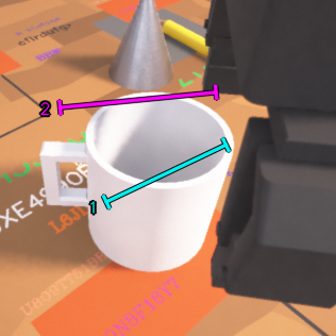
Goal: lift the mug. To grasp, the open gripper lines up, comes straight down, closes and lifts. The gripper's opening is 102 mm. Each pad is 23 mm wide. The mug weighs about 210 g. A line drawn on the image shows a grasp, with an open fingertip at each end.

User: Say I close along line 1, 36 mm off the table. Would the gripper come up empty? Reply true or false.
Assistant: true
